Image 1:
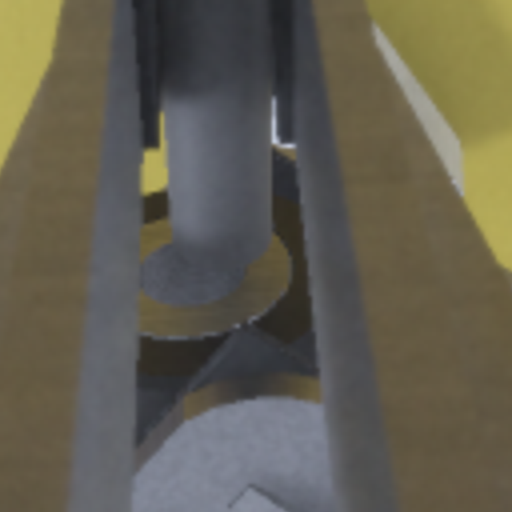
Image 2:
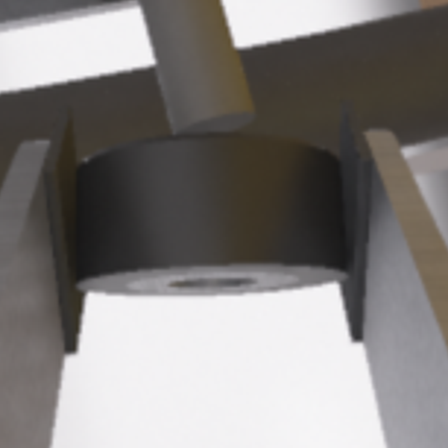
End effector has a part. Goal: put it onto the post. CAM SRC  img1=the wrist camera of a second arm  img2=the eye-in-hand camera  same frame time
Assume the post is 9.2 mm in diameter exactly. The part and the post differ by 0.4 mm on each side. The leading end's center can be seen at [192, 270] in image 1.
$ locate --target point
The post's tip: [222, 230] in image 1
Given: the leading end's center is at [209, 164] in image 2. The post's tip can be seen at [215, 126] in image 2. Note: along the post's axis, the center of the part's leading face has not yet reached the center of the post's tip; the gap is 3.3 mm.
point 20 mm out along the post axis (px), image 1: [227, 369]
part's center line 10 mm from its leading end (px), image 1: [200, 359]
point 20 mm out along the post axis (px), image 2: [264, 304]
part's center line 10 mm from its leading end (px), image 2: [212, 253]
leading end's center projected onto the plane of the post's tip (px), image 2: [201, 135]
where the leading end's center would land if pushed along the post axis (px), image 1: [190, 246]
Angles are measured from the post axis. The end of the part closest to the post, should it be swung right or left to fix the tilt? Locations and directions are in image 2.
It should be swung left.
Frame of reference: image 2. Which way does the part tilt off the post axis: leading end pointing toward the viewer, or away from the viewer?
away
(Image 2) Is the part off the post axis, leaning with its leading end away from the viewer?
yes
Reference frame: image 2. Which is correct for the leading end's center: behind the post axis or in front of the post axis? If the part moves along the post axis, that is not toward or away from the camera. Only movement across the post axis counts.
behind
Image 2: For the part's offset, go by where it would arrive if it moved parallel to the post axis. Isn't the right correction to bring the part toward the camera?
Yes
